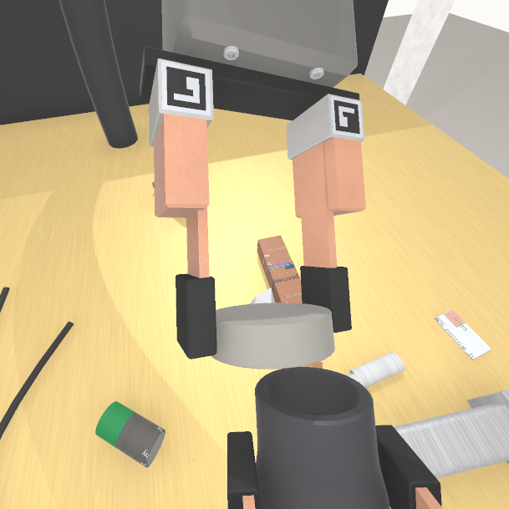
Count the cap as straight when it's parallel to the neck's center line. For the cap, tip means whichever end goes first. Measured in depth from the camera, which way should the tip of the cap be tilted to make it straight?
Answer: Away from the camera
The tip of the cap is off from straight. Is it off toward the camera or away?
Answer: toward
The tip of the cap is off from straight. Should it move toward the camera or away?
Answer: away
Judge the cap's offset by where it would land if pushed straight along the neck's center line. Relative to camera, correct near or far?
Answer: Far
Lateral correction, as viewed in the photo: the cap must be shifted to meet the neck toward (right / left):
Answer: Right
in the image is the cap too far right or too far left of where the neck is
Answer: too far left
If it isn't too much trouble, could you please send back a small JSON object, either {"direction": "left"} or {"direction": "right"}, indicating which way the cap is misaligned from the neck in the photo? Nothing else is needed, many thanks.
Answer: {"direction": "left"}
